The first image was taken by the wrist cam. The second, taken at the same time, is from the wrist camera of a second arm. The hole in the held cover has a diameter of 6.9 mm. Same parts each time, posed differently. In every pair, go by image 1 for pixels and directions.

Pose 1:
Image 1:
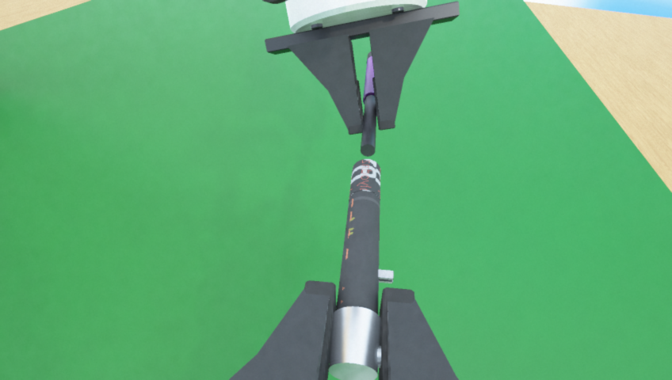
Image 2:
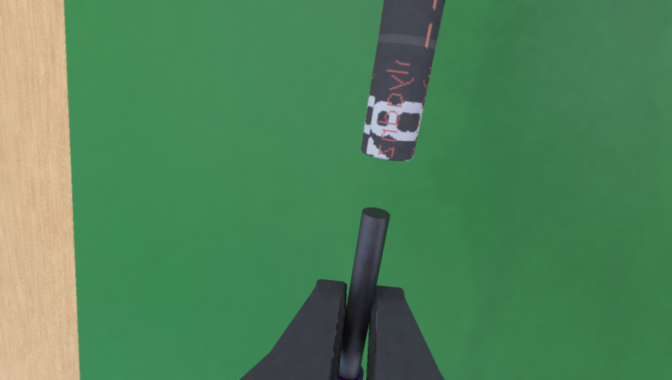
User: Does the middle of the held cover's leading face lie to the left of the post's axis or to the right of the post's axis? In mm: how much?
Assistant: 0.0 mm

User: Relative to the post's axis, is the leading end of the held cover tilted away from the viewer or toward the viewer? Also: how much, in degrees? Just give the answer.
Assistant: 0.0°

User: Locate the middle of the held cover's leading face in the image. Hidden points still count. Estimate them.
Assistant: (366, 169)

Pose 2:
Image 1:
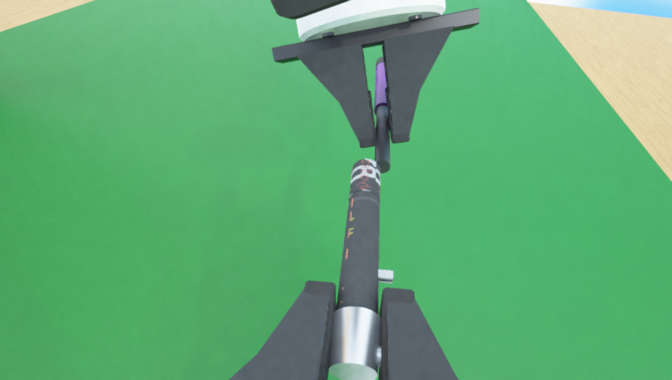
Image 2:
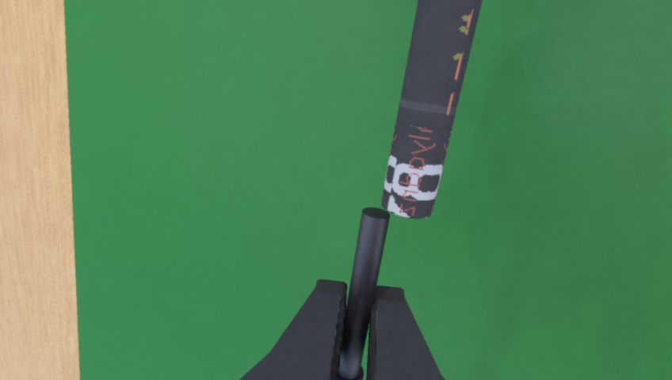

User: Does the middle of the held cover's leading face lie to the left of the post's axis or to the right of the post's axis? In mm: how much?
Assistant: Left, 6.3 mm

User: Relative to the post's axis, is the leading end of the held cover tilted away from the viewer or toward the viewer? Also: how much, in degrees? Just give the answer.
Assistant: Toward, 0.1°

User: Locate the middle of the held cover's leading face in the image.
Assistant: (366, 169)

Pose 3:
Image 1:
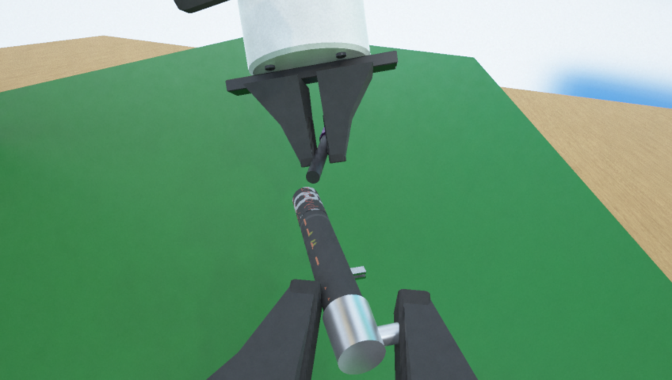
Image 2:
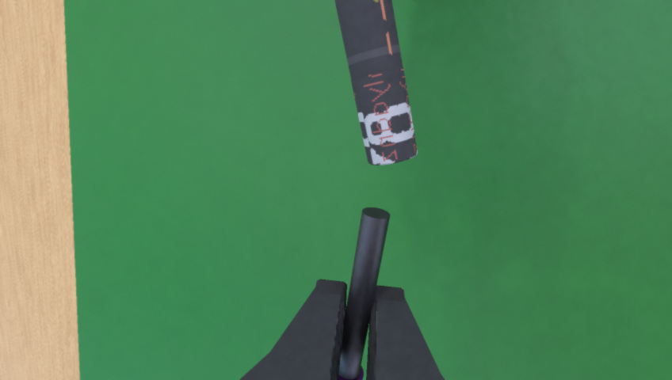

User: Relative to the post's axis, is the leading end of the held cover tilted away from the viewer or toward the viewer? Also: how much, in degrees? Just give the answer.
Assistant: Away, 8.9°

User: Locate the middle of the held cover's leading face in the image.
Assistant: (305, 198)
